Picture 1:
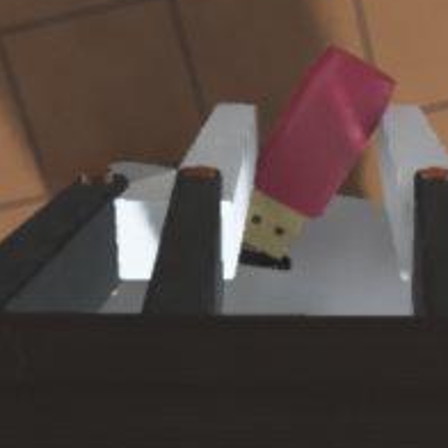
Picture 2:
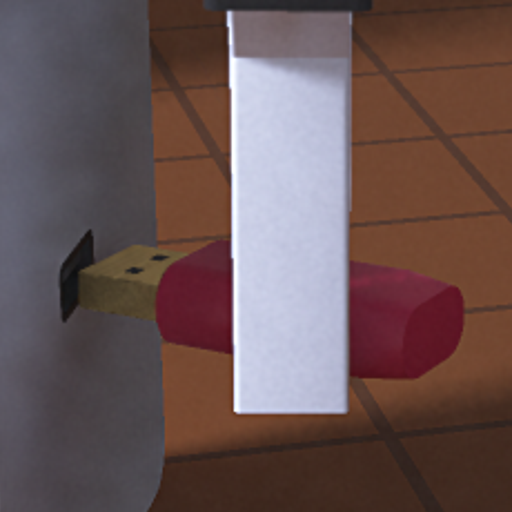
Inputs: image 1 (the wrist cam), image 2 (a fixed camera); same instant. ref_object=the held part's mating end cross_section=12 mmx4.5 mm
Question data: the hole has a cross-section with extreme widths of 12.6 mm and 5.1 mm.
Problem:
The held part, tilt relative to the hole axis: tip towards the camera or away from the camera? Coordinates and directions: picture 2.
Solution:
away
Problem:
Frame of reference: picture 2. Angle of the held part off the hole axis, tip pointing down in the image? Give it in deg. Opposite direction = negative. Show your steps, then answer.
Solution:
Tip at [106, 275]
30 mm back along its center line: [328, 313]
If it were straight, that would be at [358, 289]
The difference has a component of 25.6 px down in the image
At about 8.74 px/mm, that's 25.6 / 8.74 = 2.9 mm
Its rear end leans asin(2.9 / 30) = 6° that way, so its tip points up in the image
Answer: -6
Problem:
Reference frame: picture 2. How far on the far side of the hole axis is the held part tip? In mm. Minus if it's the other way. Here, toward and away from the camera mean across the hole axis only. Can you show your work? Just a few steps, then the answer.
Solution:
Picture 2: tip at [106, 275], hole at [77, 275]
Picture 1: tip at [255, 243], hole at [256, 258]
Let g be the gap along the axis, d the offset away from picture 2's camera, and s the offset downward in picture 2
s ≈ -0.2 mm
In picture 2 it looks 3.5 mm out along the axis: 0.96 g + 0.26 d = 3.5
In picture 1 it looks -0.9 mm across the axis (right is positive): -0.95 d + 0.32 s = -0.9
Solving: g = 3.4 mm, d = 0.9 mm
Answer: 0.9
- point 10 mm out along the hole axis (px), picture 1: [264, 214]
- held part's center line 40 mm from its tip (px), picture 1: [354, 79]
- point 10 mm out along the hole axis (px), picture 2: [160, 279]
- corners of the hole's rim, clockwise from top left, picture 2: [90, 236], [92, 276], [63, 315], [61, 273]
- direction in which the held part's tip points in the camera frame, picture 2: [-0.89, -0.15, 0.44]
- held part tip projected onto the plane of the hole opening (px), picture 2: [79, 273]
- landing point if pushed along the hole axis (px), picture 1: [252, 257]
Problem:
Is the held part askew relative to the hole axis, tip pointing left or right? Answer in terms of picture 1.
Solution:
left
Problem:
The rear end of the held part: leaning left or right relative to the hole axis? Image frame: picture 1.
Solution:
right
